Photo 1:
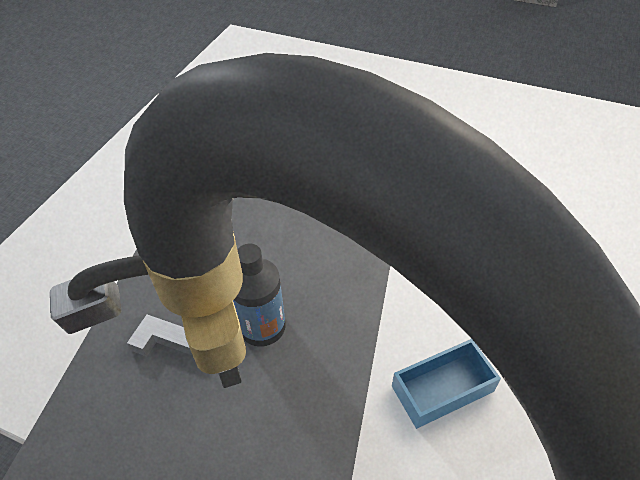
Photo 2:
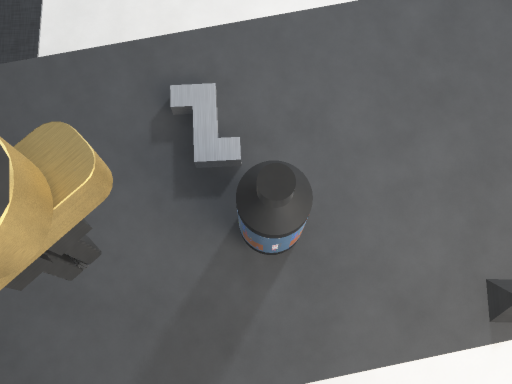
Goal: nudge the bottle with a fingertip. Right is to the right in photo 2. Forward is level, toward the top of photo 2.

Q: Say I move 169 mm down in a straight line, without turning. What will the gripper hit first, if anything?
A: The table
